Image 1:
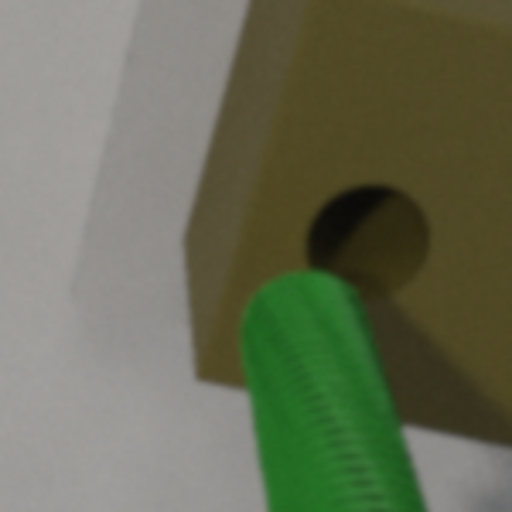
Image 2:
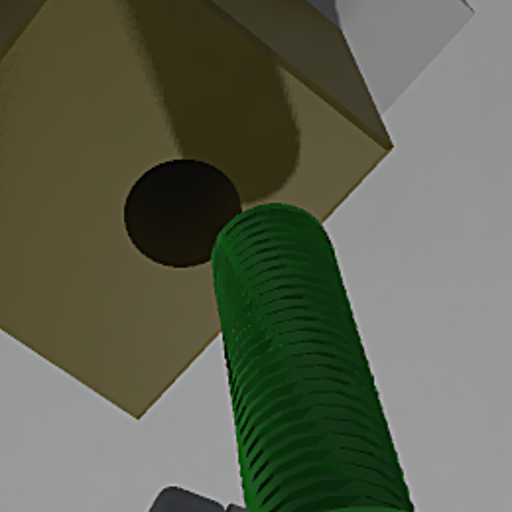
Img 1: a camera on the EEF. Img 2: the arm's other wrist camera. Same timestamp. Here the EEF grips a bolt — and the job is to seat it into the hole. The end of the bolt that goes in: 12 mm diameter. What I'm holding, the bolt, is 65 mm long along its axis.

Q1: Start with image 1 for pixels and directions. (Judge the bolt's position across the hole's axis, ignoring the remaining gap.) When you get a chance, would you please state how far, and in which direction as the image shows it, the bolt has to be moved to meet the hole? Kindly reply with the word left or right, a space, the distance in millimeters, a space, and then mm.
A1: right 8.1 mm
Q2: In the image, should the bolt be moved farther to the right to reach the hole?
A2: Yes
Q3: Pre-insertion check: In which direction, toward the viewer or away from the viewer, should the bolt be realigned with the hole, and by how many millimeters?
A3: Toward the viewer, 1.2 mm
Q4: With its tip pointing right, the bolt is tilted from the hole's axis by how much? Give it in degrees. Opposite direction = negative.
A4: 0.0
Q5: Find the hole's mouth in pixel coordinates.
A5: (367, 244)
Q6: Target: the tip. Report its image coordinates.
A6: (302, 327)
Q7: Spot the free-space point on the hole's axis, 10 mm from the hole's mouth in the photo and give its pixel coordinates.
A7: (382, 285)
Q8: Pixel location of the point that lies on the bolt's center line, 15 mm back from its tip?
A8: (320, 403)
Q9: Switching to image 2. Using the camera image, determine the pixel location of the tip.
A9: (271, 256)
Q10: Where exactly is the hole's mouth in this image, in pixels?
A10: (182, 214)
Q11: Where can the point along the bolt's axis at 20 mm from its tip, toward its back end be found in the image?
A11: (294, 359)
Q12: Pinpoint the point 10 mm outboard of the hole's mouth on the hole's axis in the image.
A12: (187, 257)
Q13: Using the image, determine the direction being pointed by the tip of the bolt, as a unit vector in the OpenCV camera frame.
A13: [-0.01, -0.53, 0.85]
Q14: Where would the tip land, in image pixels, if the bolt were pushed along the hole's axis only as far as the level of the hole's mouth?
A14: (261, 210)
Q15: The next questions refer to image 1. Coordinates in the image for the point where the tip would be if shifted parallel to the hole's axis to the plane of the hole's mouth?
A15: (291, 280)
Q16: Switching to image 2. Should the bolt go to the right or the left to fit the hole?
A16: It should go to the left.
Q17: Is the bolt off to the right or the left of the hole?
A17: It's off to the right.
